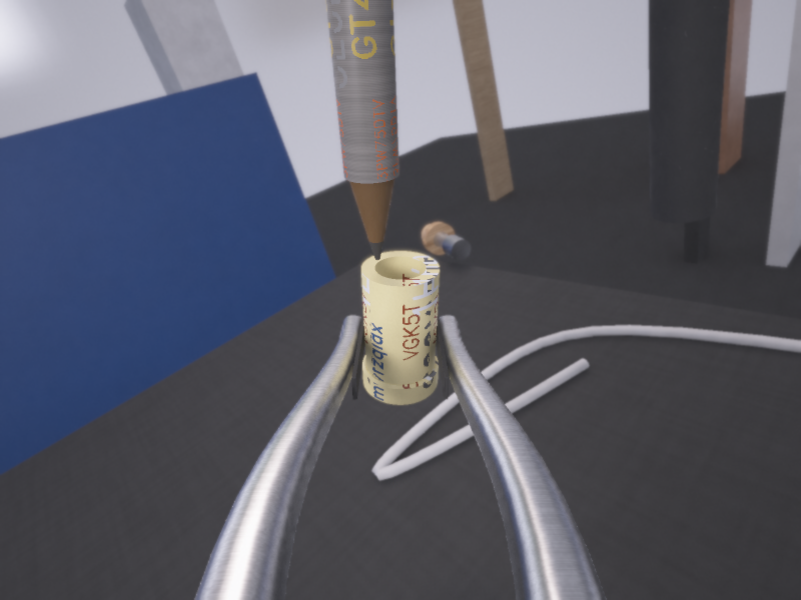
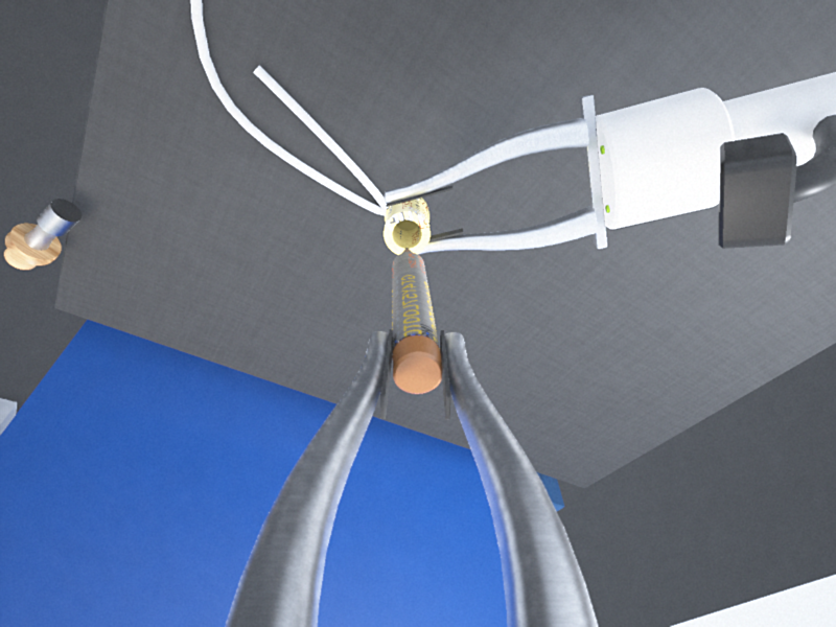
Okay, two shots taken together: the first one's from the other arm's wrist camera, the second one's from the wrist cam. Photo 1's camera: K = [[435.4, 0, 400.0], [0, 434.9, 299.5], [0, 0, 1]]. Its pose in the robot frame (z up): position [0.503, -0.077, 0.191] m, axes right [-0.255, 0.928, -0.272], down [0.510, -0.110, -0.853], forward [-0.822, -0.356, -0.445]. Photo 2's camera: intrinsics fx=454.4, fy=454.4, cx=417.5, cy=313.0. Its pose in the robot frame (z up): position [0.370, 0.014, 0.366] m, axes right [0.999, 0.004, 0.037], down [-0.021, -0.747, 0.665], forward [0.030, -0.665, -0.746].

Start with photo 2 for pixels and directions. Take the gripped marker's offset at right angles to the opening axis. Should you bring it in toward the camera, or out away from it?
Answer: In toward the camera

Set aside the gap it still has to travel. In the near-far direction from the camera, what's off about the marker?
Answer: It's too far from the camera.

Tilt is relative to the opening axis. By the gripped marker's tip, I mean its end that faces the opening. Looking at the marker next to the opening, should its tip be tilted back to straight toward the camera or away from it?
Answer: Its tip should be tilted back away from the camera.

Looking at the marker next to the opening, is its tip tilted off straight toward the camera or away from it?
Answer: Its tip is tilted off toward the camera.

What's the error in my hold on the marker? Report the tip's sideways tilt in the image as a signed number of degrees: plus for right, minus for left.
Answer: -2°

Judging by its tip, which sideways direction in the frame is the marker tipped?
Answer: Left

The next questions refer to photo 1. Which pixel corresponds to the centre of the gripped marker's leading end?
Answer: (377, 259)

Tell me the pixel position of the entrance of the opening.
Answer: (400, 267)

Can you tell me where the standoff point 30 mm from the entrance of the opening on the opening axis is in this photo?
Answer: (400, 181)

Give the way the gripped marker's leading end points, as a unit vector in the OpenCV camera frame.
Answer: [0.03, 0.85, 0.53]

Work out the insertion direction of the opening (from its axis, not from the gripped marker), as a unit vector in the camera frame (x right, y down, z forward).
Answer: [0.00, 0.86, 0.51]

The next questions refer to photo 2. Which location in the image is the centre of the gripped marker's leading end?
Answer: (406, 248)

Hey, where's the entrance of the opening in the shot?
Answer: (407, 234)

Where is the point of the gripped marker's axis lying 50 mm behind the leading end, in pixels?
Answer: (409, 281)

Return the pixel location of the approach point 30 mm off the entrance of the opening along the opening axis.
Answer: (407, 249)

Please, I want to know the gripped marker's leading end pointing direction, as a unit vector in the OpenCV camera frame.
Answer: [-0.05, -0.46, 0.89]

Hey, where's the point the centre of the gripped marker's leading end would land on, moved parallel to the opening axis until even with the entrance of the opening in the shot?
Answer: (406, 247)

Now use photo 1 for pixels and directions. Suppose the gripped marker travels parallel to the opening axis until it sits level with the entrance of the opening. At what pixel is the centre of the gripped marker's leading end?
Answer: (377, 264)

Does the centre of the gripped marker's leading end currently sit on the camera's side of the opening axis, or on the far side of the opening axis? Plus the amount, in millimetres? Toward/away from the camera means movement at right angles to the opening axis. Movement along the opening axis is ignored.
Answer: Far side, 2.6 mm
